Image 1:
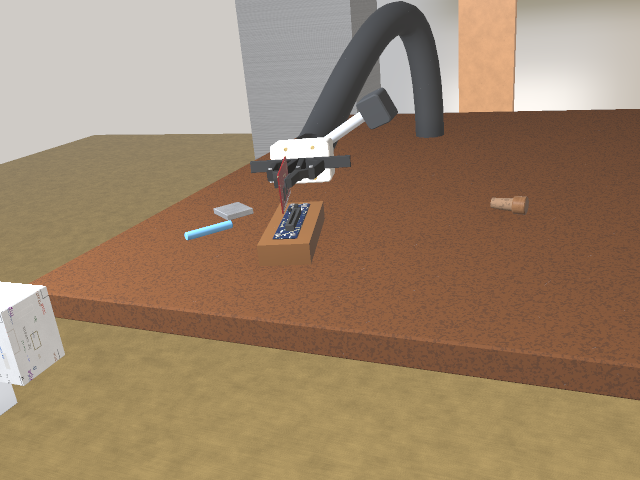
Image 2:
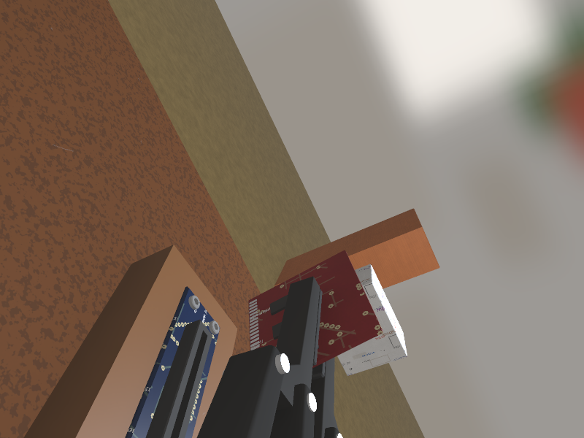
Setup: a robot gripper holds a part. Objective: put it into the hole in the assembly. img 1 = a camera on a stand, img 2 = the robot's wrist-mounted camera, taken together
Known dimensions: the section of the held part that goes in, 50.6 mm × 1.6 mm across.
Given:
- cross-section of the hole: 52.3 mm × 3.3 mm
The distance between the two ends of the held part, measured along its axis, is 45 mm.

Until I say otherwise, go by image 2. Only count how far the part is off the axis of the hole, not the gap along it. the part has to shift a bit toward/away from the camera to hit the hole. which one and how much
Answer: toward, 13.2 mm
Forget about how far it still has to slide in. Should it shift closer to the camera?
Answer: Yes
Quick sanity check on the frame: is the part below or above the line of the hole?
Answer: Above
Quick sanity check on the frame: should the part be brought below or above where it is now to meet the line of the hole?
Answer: Below
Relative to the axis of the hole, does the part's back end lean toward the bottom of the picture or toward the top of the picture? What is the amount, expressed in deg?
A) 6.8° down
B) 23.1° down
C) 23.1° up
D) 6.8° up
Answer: D
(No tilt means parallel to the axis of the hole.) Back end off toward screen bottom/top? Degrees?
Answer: Toward screen top, 6.8°
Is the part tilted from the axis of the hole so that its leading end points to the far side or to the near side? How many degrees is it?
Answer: 7.0° to the near side
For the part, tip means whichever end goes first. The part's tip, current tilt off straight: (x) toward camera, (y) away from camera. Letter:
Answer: x
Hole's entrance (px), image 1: (293, 216)
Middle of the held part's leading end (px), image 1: (286, 203)
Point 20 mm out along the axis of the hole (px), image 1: (291, 199)
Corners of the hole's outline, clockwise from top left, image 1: (295, 208), (297, 208), (291, 223), (288, 224)
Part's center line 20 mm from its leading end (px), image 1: (284, 186)
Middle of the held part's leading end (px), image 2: (250, 342)
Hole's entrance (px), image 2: (189, 387)
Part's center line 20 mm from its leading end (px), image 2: (298, 317)
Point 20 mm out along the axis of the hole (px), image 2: (239, 369)
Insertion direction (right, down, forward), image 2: [-0.89, 0.39, 0.25]
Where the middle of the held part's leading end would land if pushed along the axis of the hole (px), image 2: (203, 359)
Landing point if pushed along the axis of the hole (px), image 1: (288, 220)
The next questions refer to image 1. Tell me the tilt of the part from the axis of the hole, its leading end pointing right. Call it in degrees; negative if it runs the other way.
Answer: 1.2
